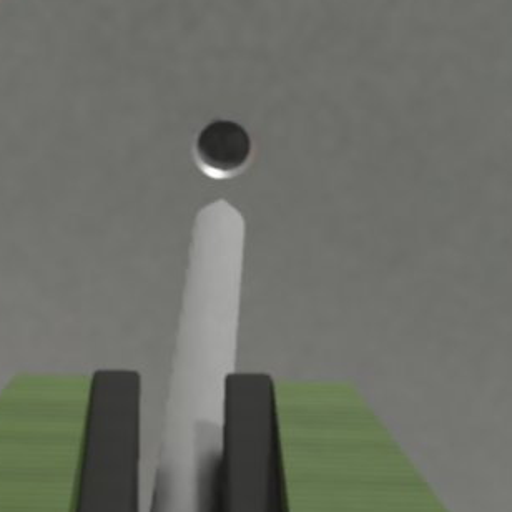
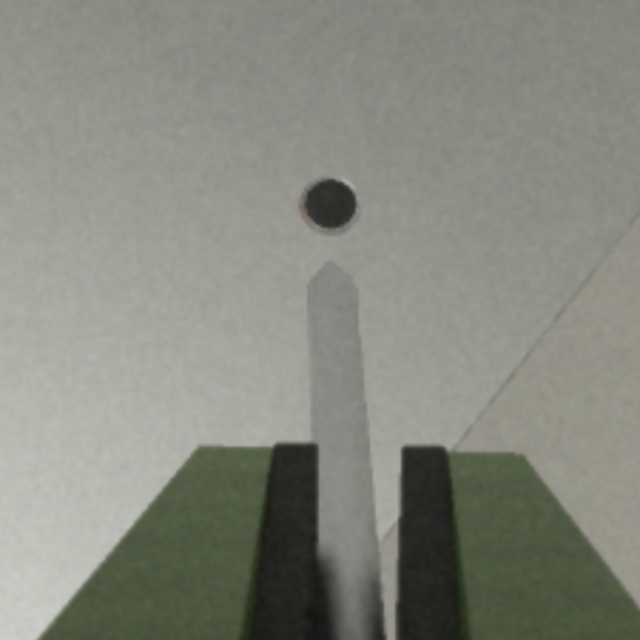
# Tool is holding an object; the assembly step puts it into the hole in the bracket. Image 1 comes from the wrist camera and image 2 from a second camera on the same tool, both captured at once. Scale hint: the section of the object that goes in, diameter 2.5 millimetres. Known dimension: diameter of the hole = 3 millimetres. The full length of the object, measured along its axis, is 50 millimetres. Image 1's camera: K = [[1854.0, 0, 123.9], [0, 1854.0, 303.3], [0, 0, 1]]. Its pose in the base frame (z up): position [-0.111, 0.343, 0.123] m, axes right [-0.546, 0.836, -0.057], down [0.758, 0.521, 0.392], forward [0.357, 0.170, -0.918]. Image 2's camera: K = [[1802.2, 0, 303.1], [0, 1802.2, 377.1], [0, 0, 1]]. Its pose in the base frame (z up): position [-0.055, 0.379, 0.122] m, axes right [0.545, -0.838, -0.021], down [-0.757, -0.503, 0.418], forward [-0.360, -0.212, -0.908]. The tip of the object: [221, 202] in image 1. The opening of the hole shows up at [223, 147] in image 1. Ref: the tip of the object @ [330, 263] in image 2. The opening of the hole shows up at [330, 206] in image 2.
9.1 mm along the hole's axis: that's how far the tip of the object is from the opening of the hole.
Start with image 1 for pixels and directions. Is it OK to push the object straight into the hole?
Yes. It's lined up and straight, so guide it straight in.
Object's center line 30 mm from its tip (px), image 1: [191, 467]
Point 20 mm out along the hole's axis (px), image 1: [220, 284]
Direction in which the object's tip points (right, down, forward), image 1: [0.08, -0.37, 0.92]
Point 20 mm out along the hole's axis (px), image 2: [327, 346]
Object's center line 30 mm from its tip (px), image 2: [346, 565]
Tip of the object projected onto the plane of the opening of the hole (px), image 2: [331, 206]
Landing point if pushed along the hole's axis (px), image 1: [223, 147]
